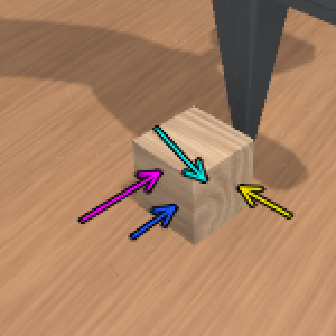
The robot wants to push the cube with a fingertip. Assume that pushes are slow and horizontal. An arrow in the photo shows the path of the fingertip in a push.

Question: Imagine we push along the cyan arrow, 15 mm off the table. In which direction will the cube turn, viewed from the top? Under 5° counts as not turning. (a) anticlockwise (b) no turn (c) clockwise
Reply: c
